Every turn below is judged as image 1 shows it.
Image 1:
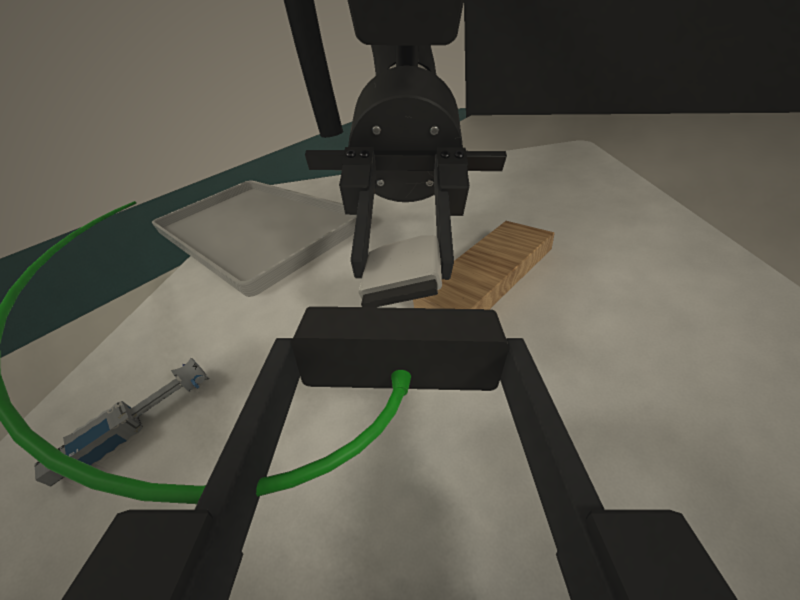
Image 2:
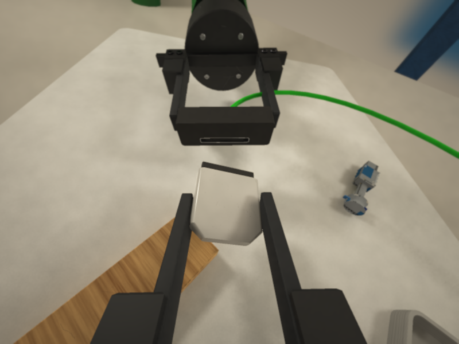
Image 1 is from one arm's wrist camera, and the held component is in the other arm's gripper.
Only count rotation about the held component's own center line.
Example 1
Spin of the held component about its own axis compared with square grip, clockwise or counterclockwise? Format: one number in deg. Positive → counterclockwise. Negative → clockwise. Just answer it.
18
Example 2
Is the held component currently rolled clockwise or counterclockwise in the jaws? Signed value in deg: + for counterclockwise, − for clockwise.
18
